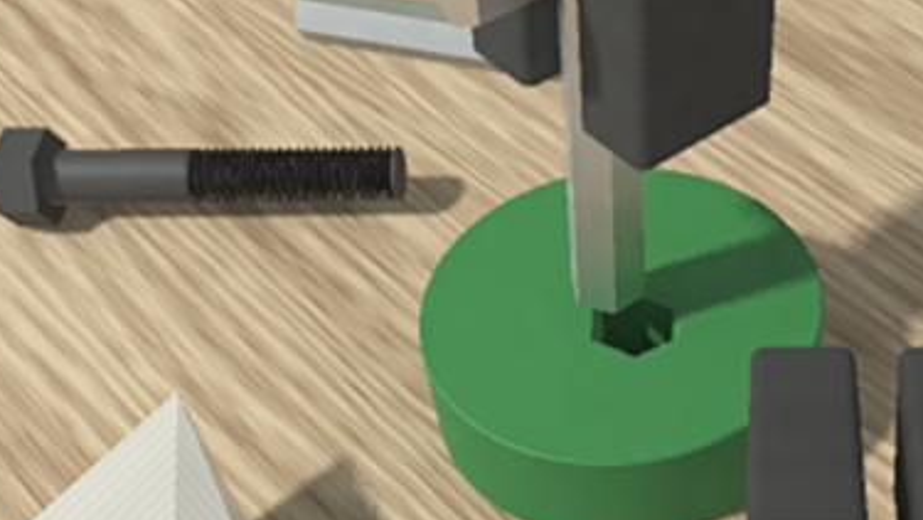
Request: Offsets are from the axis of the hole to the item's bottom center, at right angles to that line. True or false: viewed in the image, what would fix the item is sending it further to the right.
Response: True
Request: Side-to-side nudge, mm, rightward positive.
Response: 3.0 mm
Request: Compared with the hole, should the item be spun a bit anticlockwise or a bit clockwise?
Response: clockwise
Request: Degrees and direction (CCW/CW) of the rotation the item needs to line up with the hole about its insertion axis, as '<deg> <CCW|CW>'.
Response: 13 CW
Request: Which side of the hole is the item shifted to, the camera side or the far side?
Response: The far side, 2.2 mm.
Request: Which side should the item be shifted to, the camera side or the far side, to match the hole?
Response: The camera side, 2.2 mm.
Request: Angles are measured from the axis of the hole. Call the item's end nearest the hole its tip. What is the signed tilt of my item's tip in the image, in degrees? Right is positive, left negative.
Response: -4°
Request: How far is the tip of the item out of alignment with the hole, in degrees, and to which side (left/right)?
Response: 4 degrees, left
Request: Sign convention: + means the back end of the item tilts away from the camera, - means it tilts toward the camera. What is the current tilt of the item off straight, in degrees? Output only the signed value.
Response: +2
